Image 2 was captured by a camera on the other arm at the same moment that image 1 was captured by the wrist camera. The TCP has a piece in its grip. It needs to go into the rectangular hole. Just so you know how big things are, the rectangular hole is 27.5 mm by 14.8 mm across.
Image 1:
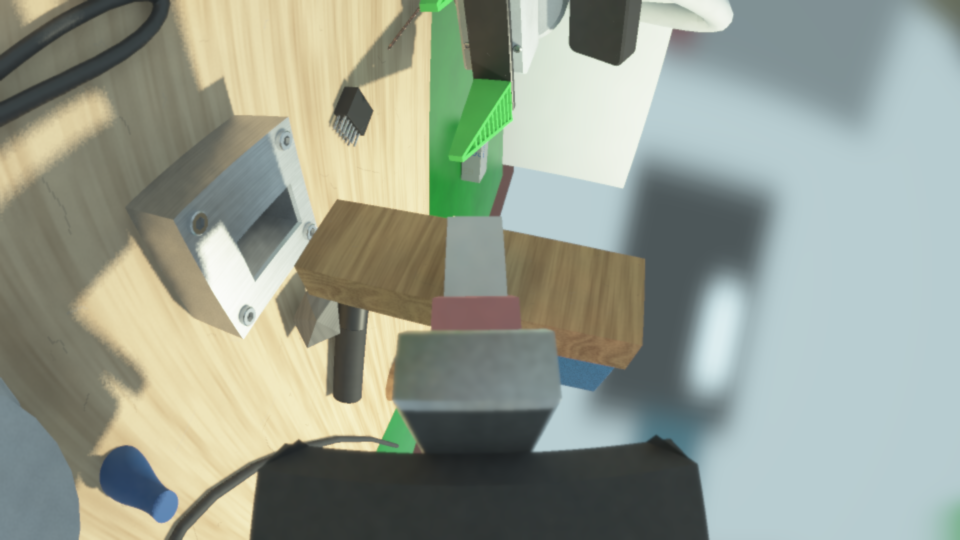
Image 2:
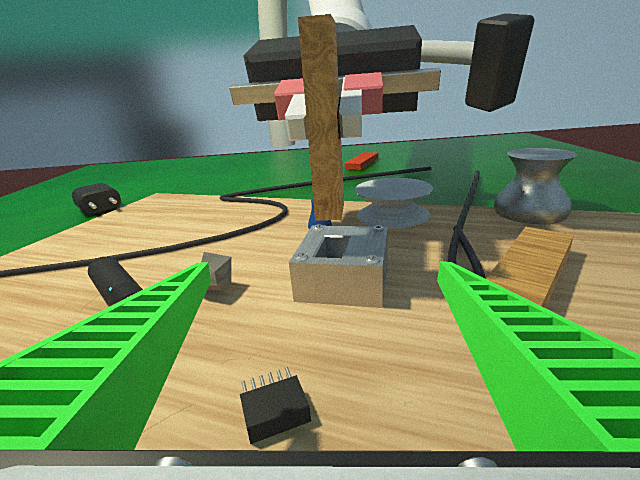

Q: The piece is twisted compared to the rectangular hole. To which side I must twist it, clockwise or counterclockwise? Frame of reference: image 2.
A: Clockwise
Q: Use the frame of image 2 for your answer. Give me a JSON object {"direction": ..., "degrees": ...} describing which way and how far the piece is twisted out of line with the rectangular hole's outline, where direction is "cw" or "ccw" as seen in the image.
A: {"direction": "ccw", "degrees": 6}
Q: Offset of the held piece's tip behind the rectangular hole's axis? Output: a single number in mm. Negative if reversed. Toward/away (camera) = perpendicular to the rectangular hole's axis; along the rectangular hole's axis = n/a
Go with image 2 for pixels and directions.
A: 1
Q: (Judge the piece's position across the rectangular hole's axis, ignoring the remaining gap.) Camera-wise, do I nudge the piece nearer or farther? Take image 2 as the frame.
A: nearer
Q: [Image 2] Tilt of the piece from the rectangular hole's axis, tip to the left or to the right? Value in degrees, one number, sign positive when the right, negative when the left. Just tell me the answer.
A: 0
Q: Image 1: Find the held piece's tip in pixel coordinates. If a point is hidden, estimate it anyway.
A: [322, 245]
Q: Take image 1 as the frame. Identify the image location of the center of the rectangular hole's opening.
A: [272, 231]
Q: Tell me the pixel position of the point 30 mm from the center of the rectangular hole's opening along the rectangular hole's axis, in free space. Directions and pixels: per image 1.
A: [352, 249]
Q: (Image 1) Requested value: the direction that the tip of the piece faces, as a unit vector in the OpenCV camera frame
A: [-0.97, -0.20, 0.15]
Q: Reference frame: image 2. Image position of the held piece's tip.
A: [330, 211]
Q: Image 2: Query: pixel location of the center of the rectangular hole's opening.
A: [332, 245]
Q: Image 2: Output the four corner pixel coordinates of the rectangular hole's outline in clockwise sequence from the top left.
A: [325, 235], [349, 236], [341, 257], [314, 256]
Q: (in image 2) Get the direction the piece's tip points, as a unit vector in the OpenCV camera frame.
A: [0.07, 0.91, 0.41]
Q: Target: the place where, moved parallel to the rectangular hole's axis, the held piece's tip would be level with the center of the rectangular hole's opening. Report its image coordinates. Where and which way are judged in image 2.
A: [332, 245]
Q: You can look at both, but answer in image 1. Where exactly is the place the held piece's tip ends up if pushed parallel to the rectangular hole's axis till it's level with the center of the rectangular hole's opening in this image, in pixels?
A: [270, 234]
